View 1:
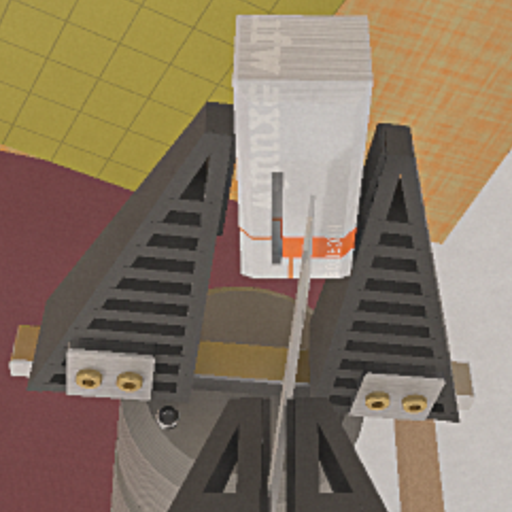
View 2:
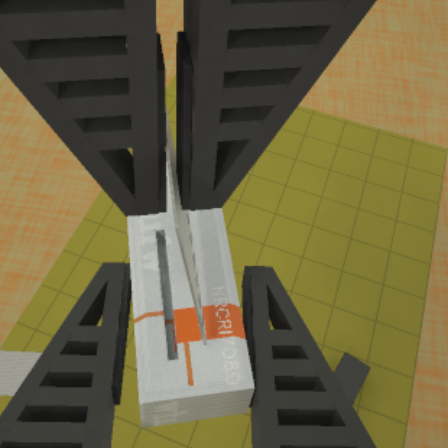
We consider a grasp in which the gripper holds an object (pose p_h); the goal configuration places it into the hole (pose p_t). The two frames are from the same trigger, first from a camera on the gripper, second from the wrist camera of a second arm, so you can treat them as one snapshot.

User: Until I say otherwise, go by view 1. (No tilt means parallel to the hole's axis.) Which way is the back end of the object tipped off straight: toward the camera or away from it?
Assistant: The back end is tipped away from the camera.
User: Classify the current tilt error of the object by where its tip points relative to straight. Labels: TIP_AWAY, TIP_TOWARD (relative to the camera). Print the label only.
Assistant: TIP_TOWARD
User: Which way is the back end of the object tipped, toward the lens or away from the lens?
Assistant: Away from the lens
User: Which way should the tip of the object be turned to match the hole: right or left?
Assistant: Left
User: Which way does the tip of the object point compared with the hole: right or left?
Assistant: Right
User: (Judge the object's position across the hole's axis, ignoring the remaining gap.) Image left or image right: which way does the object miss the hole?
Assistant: Image right
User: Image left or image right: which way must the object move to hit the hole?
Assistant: Image left
